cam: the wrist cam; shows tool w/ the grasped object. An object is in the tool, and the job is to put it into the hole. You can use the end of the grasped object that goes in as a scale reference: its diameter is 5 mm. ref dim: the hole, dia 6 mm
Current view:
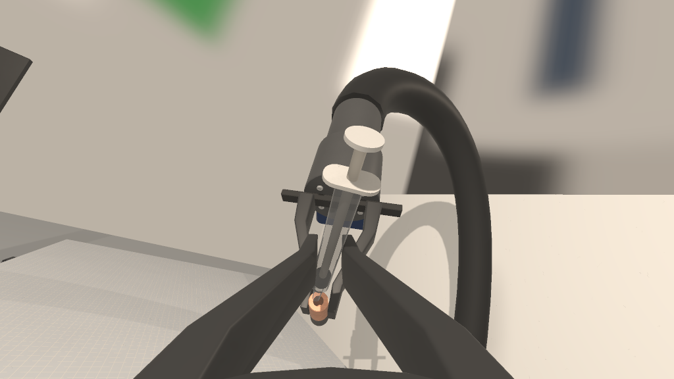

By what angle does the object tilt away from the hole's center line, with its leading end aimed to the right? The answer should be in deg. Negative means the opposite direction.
-9.6
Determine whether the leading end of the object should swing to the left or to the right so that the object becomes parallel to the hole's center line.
right
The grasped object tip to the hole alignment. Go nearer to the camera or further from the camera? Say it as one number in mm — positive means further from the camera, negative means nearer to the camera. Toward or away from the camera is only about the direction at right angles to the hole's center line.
0.3
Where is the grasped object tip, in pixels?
(315, 297)
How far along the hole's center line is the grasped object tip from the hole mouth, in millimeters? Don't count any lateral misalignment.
5.3 mm
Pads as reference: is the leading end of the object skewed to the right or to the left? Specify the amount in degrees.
left, 8.7°
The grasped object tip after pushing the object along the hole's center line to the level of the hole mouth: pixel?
(316, 301)
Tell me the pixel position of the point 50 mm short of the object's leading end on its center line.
(331, 246)
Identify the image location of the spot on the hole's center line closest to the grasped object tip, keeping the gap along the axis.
(318, 297)
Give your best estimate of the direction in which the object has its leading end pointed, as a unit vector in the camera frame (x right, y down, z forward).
[-0.19, 0.72, 0.67]
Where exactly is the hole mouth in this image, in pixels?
(318, 300)
